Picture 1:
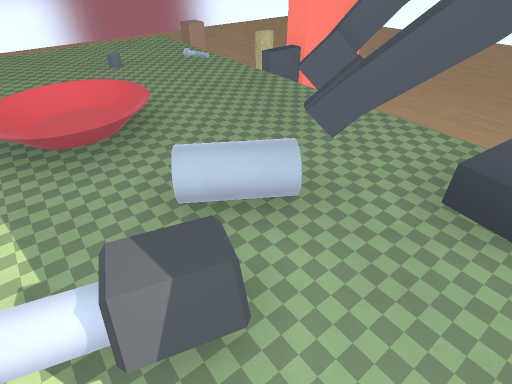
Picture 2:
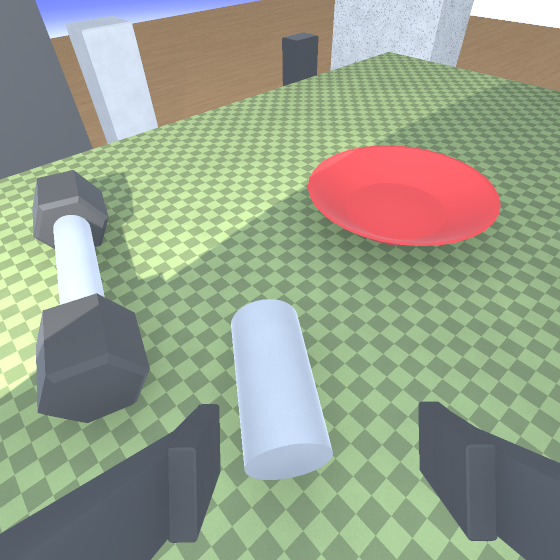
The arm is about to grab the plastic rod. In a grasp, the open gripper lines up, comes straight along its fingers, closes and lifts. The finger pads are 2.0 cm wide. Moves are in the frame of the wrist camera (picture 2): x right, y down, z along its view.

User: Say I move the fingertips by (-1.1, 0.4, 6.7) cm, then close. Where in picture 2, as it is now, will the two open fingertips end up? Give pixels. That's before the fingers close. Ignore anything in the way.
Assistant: (220, 391) and (348, 389)

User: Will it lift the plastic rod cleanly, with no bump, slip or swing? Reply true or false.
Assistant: true

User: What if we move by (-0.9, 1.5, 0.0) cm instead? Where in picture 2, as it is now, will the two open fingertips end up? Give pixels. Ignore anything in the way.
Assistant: (194, 483) and (392, 482)

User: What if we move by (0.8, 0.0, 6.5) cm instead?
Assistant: (255, 383) and (385, 382)

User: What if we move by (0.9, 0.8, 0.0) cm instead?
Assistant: (248, 464) and (447, 462)

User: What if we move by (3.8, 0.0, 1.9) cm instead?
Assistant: (328, 417) and (500, 415)

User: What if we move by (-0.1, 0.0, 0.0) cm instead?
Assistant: (217, 439) and (415, 437)
